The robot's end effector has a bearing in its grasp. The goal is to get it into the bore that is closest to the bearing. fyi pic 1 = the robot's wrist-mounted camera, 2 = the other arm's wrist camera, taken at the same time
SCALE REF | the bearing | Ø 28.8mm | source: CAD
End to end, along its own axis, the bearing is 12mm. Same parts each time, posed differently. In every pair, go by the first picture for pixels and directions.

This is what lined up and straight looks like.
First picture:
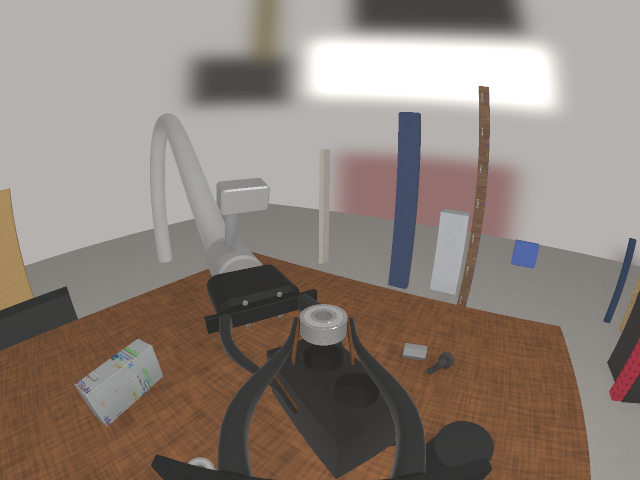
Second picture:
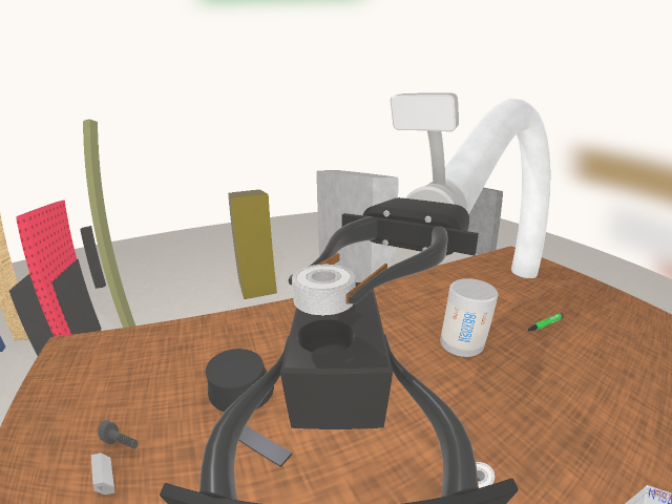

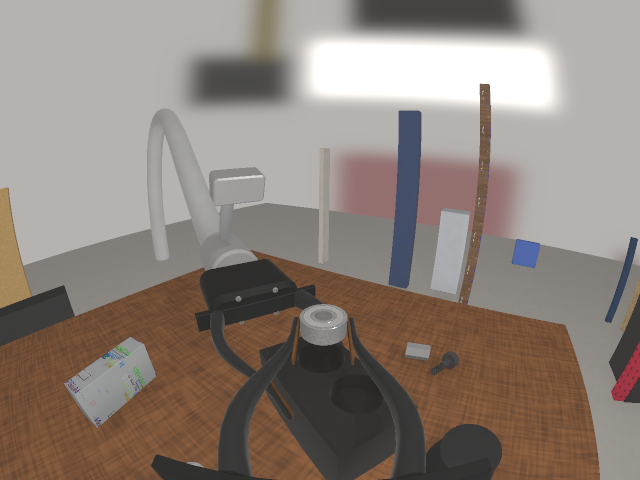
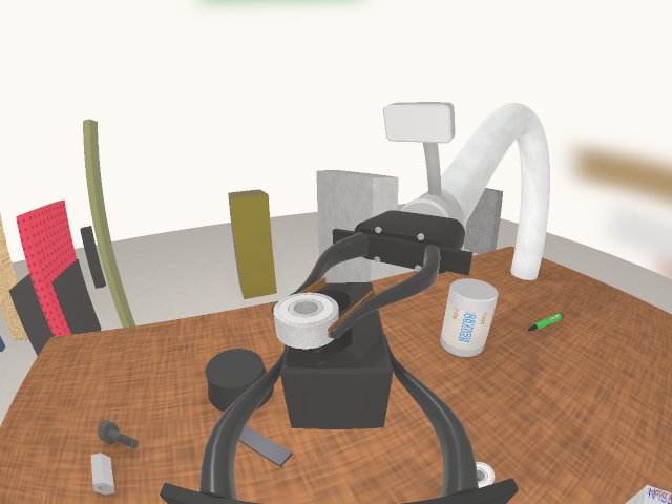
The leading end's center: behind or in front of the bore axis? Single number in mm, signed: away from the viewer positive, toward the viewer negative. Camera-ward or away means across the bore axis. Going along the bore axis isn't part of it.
12
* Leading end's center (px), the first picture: [323, 331]
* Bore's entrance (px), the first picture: [321, 356]
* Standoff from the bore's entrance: 11 mm
